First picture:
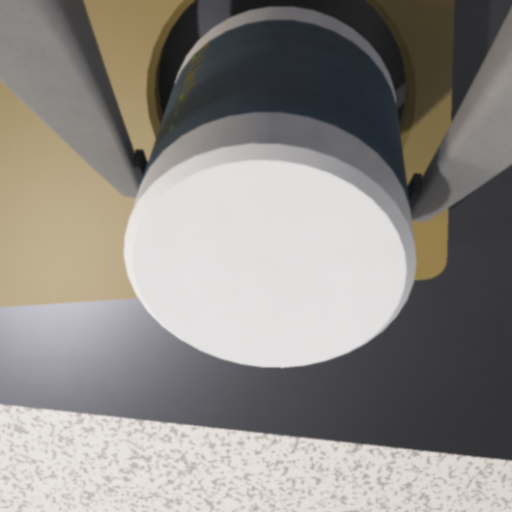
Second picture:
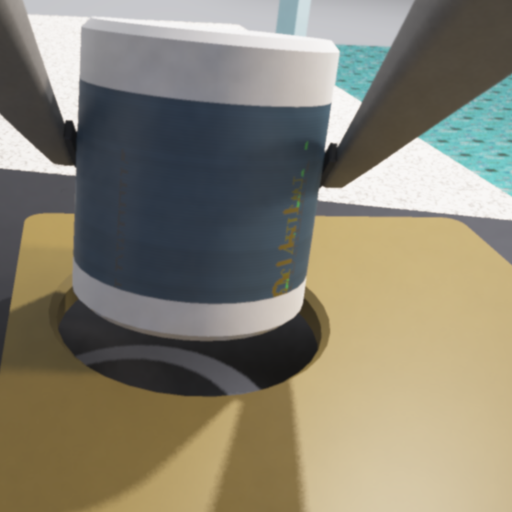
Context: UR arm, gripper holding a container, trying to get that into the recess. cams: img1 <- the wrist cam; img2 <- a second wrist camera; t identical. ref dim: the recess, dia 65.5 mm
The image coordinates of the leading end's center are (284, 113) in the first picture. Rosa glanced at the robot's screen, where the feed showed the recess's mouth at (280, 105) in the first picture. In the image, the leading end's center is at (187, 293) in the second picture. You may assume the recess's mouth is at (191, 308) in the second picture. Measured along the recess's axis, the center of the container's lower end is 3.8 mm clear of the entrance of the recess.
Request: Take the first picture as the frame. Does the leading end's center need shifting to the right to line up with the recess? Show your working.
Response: Leading end at (284, 113), recess at (280, 105)
Gap along the axis ≈ 3.8 mm
Pushed straight in, it lands at (285, 107)
Its miss has a component of 4.4 px to the right
Scale that way ≈ 3.89 px/mm
Offset = 4.4 / 3.89 = 1.1 mm
So: No
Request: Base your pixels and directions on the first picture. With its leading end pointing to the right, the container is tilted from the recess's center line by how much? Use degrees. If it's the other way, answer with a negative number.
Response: 0
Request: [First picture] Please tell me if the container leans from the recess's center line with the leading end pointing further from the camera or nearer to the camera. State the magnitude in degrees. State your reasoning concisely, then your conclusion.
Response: If it were straight, the container would be seen about 21° from end-on
It's seen about 29° from end-on
Its tail end leans 29 - 21 = 8° further from the camera, so its leading end points nearer to the camera
So: Nearer, 8°
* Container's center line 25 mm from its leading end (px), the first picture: (279, 168)
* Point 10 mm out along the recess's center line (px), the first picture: (279, 120)
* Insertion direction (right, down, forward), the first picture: [0.02, -0.57, 0.82]
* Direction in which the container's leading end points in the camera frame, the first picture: [0.04, -0.68, 0.74]
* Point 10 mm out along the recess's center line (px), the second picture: (194, 272)
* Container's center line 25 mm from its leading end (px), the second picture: (196, 195)
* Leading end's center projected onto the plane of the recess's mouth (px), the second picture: (186, 306)
